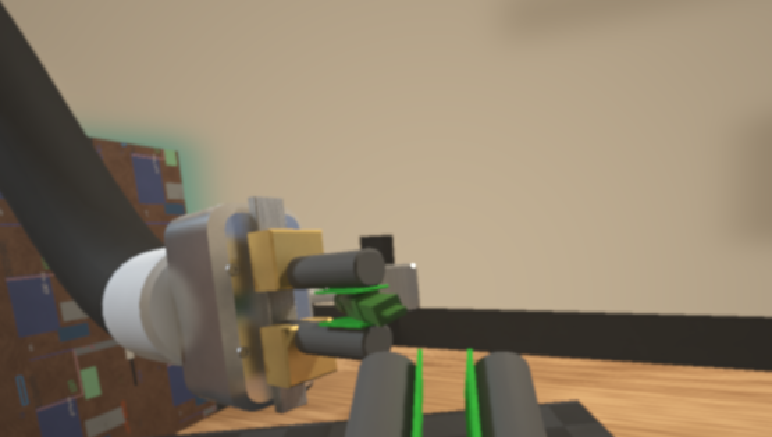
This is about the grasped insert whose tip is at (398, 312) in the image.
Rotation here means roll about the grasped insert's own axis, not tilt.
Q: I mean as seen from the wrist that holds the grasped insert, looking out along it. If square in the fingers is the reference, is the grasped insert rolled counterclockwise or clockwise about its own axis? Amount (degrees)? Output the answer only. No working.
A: clockwise, 19 degrees
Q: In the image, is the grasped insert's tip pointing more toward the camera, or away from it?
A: toward
